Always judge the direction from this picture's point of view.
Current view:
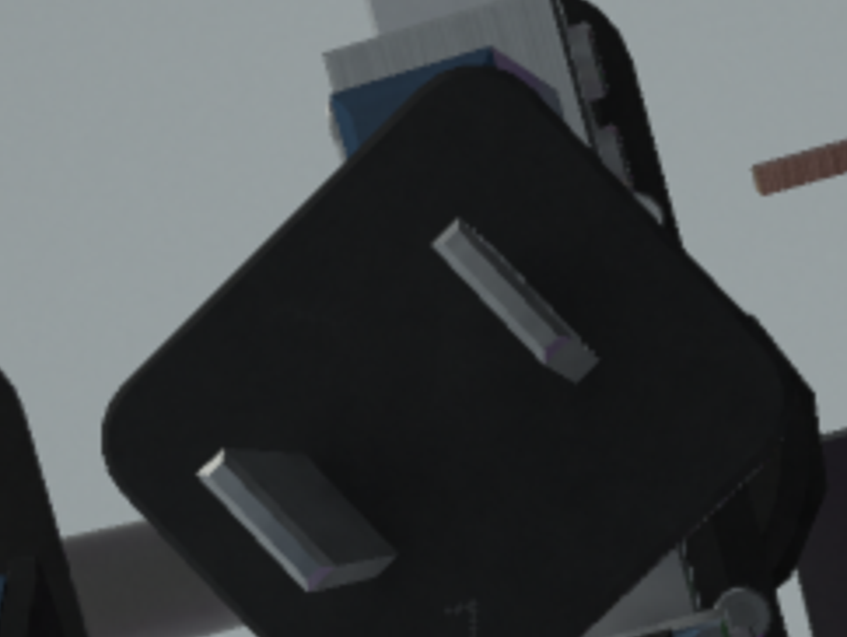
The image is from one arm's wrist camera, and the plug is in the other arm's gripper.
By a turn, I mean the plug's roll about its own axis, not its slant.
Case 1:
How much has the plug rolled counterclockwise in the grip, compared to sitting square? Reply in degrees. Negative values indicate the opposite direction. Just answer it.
+28
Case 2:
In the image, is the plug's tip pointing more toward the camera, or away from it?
Toward
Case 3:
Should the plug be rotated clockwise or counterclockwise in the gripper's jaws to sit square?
Clockwise
